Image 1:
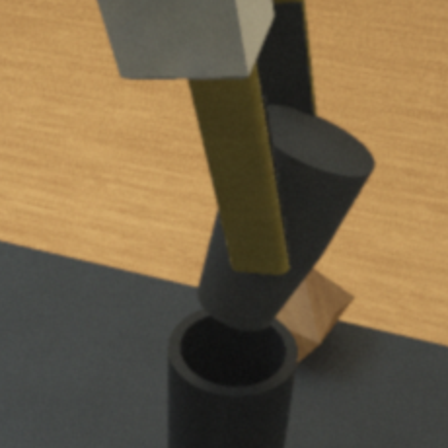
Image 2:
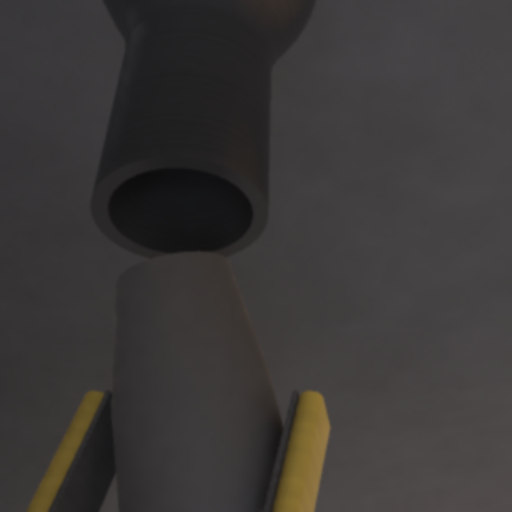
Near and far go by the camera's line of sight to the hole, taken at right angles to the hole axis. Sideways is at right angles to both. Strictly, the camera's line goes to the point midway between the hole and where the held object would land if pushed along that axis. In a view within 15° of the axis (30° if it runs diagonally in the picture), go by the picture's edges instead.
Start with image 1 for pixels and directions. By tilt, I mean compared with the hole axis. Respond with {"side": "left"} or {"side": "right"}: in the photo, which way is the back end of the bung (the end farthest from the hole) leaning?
{"side": "right"}

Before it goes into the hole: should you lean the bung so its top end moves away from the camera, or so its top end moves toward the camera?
toward
